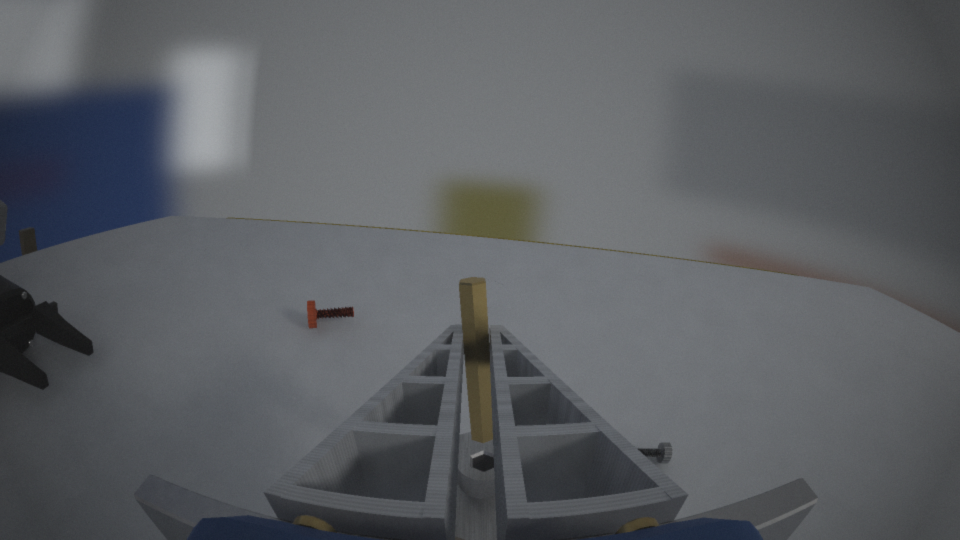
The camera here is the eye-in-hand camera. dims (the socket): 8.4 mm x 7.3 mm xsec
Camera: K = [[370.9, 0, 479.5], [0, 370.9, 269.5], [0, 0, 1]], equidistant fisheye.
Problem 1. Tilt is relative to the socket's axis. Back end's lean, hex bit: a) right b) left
b

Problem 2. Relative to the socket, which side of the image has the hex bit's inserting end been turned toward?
Right

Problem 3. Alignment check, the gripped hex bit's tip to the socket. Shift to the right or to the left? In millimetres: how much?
0 mm

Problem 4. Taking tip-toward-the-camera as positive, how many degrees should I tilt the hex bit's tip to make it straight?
-3 degrees

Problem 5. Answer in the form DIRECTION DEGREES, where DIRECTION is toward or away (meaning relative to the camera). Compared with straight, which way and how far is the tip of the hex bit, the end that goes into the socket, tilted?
toward 3

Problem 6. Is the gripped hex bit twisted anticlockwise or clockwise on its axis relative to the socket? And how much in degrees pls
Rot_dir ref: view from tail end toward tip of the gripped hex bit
0°
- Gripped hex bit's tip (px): (483, 436)
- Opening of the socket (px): (483, 460)
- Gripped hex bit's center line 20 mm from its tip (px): (479, 380)
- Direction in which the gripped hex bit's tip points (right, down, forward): [0.06, 0.97, 0.22]
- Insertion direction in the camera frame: [0.02, 0.96, 0.27]
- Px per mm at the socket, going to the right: 3.1
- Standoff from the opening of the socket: 11 mm
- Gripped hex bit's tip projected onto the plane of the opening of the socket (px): (483, 460)
